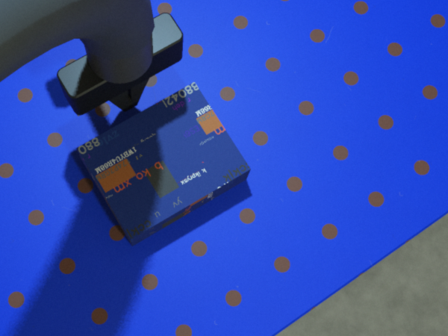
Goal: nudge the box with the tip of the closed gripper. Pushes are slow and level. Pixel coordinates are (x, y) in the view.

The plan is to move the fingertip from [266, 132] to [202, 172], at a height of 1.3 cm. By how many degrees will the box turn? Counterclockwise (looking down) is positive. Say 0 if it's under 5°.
-12
